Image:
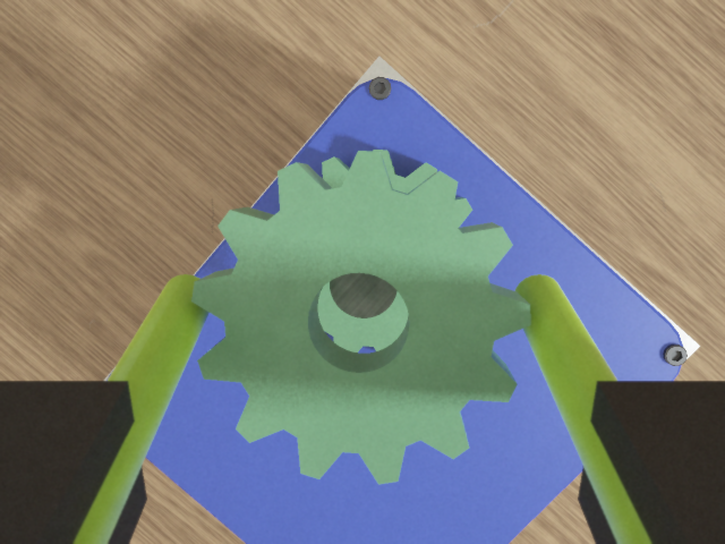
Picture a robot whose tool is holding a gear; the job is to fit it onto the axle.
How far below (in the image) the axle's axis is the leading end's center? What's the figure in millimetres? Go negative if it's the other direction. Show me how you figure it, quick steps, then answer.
Leading end at (363, 308), axle at (363, 284)
Gap along the axis ≈ 10.4 mm
Pushed straight on, it lands at (366, 298)
Its miss has a component of 13.6 px toward the bottom of the picture
Scale that way ≈ 5.17 px/mm
Offset = 13.6 / 5.17 = 2.6 mm
Final answer: 2.6
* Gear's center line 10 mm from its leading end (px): (359, 319)
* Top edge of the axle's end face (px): (363, 250)
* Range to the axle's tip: 13.2 cm
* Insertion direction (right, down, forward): [0.07, -0.14, 0.99]
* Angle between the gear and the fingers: 17°
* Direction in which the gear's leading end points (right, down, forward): [0.06, -0.13, 0.99]
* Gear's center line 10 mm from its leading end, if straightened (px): (359, 320)
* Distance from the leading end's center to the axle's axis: 2.7 mm
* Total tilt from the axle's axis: 1°
